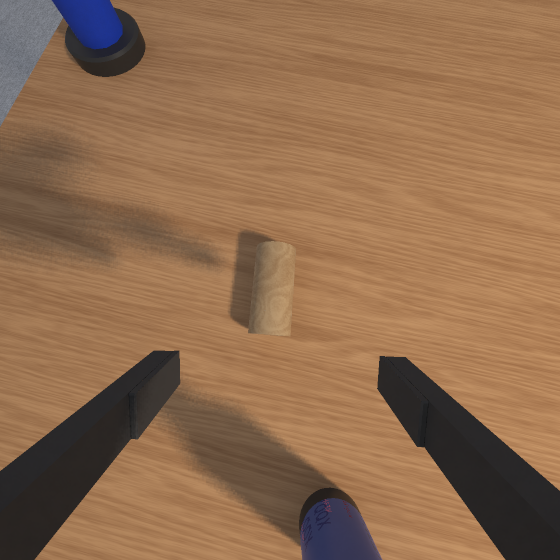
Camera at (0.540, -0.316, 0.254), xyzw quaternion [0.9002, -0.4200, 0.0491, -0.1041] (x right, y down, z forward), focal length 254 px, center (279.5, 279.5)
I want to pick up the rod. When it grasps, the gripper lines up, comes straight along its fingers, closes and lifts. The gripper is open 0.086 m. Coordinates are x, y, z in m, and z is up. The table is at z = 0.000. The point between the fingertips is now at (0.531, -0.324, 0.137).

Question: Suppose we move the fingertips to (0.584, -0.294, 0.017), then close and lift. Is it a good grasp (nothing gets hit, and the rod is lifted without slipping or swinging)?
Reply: Yes.

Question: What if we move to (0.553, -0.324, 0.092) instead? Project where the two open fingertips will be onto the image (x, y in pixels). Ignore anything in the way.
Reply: (233, 330) and (370, 334)

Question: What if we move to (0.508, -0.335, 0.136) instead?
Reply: (162, 428) and (367, 434)

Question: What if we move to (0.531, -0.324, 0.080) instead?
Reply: (213, 357) and (344, 361)

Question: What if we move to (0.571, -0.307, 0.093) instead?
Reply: (232, 291) and (366, 295)
